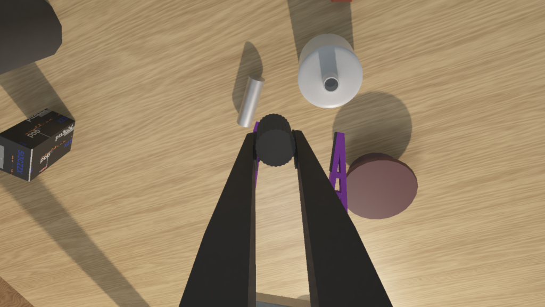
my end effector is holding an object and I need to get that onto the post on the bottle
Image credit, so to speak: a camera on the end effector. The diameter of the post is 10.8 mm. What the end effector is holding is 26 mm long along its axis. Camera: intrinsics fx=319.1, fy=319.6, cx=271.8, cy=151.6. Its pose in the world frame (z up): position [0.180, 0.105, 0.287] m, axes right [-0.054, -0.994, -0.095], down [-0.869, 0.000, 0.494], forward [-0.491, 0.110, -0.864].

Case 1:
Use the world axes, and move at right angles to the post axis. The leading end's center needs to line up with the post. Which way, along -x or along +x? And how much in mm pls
0.9 mm -x

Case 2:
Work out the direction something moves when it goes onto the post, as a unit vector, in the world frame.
[0.00, 0.00, -1.00]

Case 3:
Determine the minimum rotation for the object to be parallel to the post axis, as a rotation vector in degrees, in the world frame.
[-7, -9, 0]

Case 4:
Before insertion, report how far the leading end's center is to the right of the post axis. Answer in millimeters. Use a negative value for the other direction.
-31.4

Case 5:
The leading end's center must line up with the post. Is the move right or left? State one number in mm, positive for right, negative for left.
31.4

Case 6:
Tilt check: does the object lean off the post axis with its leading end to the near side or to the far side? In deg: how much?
9° to the far side

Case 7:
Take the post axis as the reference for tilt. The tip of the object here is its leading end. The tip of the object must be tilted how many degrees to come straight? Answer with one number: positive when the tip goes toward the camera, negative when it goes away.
+9°

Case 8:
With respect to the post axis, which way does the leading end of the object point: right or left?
left

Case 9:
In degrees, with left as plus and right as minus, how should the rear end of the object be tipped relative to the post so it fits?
+7°

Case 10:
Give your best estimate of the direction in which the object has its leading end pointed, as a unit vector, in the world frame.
[-0.15, 0.13, -0.98]
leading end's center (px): (273, 129)
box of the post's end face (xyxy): [322, 76, 339, 92]
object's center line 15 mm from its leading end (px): (274, 139)
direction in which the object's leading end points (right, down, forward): [-0.03, -0.35, 0.94]
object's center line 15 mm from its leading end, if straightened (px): (270, 145)
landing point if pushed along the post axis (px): (283, 84)
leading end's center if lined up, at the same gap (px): (340, 131)
